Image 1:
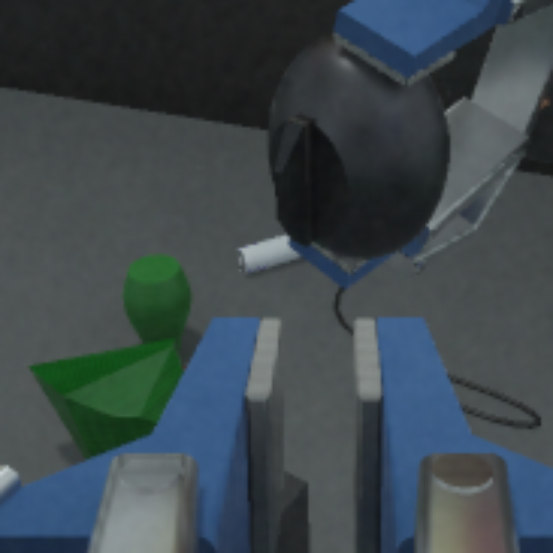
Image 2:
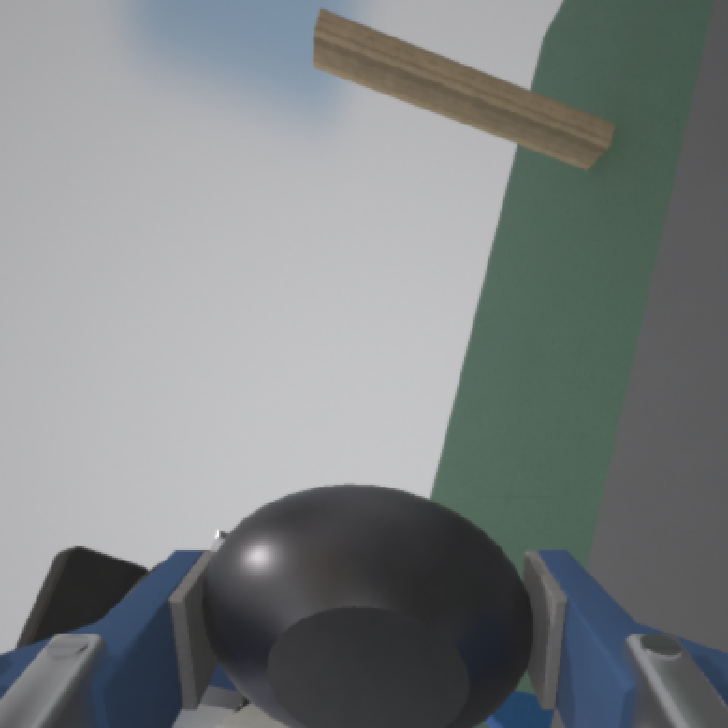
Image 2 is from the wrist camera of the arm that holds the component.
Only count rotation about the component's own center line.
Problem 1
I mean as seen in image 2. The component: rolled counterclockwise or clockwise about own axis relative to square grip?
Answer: clockwise

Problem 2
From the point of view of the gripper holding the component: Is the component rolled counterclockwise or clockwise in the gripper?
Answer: clockwise

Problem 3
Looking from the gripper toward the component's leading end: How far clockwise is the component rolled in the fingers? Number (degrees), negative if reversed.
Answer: 15
